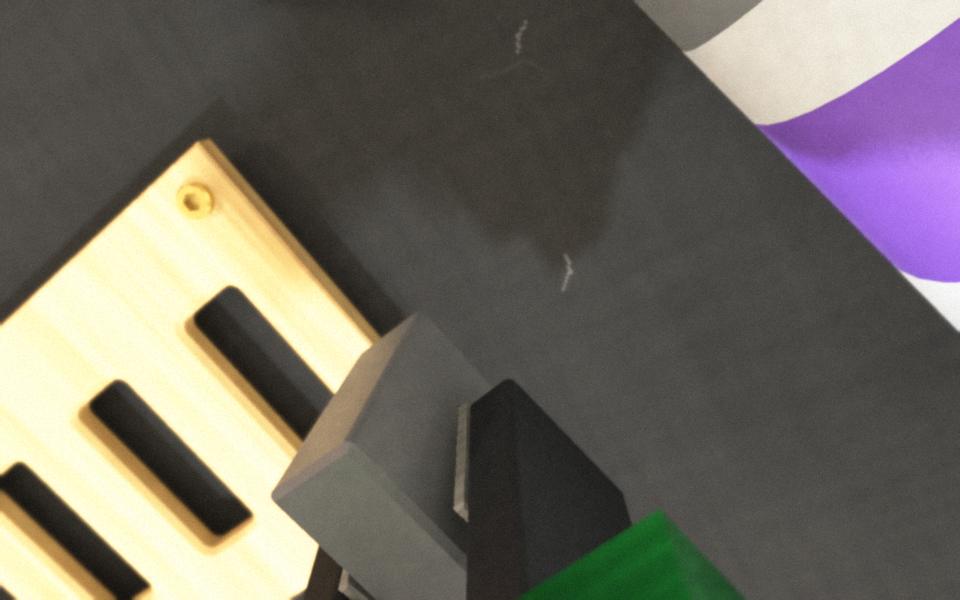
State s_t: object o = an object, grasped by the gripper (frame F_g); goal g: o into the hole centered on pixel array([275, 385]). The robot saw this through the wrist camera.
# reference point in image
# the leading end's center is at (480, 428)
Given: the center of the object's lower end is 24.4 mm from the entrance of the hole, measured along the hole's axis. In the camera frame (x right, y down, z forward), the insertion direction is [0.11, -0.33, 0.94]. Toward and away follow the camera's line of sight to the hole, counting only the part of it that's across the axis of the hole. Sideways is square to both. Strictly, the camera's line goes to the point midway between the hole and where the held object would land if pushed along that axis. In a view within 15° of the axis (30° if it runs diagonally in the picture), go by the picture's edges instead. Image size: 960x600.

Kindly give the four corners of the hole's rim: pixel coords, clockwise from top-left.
(175, 327), (229, 281), (373, 441), (317, 479)

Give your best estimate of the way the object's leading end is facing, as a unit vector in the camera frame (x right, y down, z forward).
[0.16, -0.41, 0.90]

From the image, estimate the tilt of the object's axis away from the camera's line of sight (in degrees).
36°

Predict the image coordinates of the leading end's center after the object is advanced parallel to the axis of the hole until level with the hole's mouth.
(498, 341)

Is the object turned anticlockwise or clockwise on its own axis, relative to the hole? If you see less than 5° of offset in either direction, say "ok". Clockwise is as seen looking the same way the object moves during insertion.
ok

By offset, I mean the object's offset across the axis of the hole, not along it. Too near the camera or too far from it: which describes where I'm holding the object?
Too near the camera.

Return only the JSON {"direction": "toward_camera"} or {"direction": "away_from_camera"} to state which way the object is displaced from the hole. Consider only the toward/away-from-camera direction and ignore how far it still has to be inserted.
{"direction": "toward_camera"}

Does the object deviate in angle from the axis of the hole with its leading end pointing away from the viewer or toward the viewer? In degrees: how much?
Toward, 6°

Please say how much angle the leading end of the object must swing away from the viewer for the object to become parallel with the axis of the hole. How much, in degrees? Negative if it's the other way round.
+6
